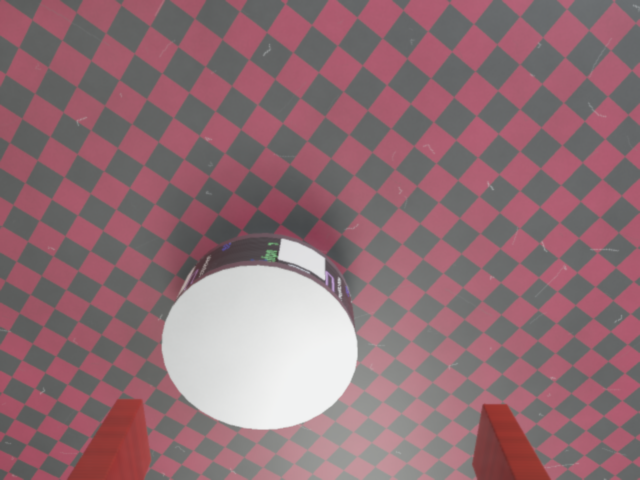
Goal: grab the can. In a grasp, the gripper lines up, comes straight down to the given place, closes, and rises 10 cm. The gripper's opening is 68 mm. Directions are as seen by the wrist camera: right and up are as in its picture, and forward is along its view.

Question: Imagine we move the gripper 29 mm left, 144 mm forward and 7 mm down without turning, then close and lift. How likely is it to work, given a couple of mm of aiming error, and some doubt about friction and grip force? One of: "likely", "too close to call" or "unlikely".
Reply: unlikely

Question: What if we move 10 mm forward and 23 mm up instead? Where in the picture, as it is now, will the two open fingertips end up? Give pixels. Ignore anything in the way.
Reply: [162, 310] and [463, 315]

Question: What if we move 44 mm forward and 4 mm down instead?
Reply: [197, 388] and [431, 392]

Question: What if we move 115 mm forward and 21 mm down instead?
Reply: [236, 381] and [395, 383]
